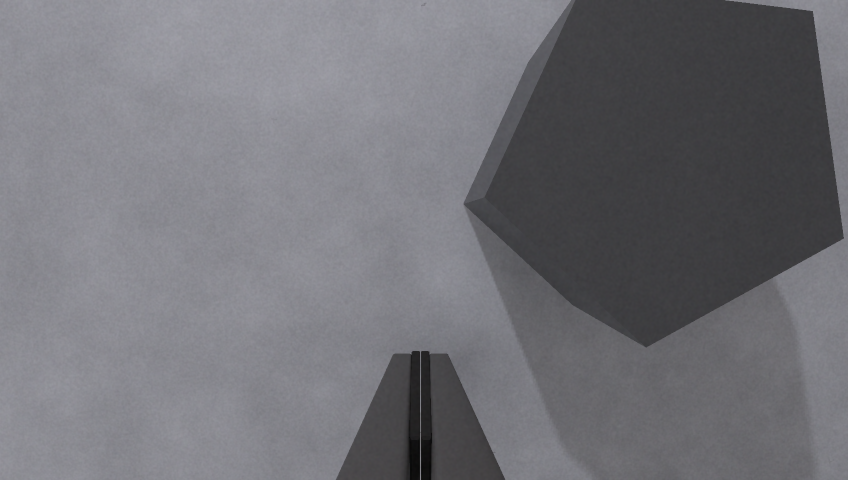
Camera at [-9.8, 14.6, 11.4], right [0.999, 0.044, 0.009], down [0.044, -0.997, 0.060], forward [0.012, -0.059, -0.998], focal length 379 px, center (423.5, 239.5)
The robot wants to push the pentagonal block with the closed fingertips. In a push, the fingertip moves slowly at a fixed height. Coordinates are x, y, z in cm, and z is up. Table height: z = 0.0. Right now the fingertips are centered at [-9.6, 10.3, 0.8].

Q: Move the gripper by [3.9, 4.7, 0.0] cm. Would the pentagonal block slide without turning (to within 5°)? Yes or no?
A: Yes

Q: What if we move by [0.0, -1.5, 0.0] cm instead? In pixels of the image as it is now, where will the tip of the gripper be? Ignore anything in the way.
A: [418, 422]
